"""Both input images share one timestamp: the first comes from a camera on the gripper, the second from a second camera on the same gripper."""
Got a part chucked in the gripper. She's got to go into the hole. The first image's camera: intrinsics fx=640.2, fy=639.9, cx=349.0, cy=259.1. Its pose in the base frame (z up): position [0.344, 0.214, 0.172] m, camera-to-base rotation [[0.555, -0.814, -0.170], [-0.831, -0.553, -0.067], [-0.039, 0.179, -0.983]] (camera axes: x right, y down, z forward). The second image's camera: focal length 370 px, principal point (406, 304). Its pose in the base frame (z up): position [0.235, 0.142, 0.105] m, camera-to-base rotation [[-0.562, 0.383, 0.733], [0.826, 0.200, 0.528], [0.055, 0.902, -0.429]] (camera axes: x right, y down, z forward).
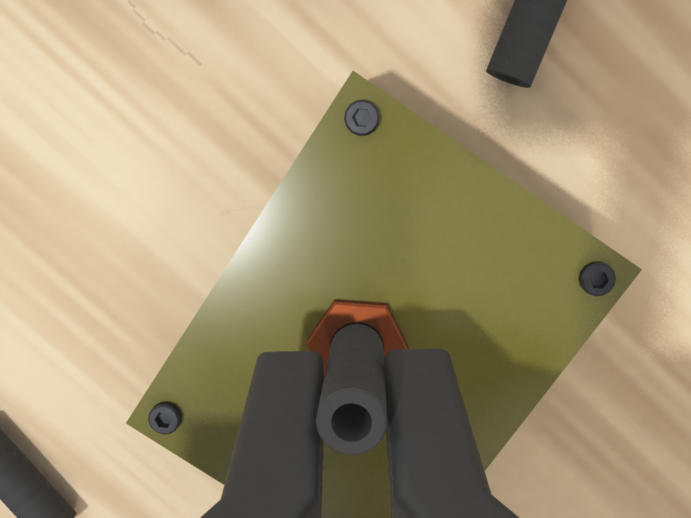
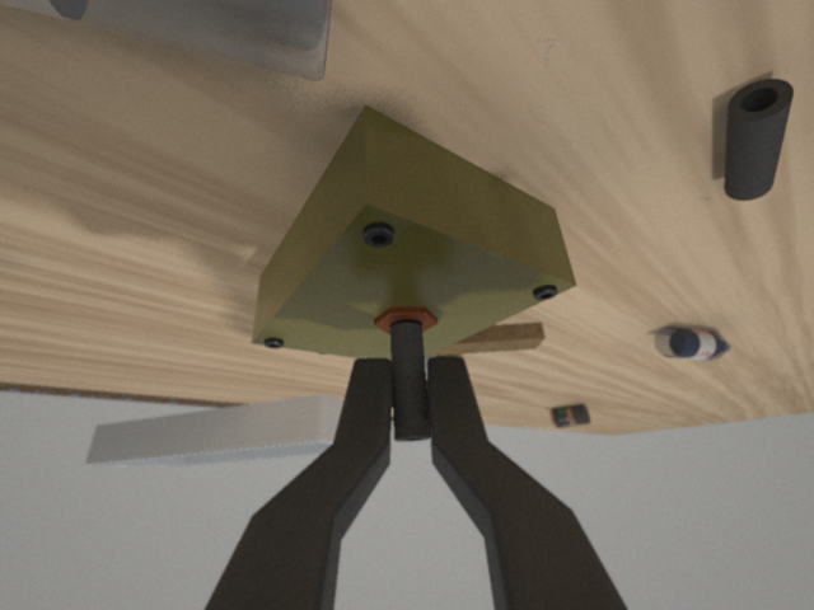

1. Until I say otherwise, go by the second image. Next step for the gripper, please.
It's lined up and straight, so slide it straight in.
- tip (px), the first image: (357, 349)
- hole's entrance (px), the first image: (357, 347)
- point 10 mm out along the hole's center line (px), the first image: (355, 367)
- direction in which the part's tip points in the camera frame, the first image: [0.04, -0.18, 0.98]
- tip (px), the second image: (406, 329)
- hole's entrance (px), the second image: (406, 325)
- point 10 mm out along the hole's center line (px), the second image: (408, 360)
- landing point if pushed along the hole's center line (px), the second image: (406, 325)
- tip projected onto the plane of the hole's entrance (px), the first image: (357, 347)
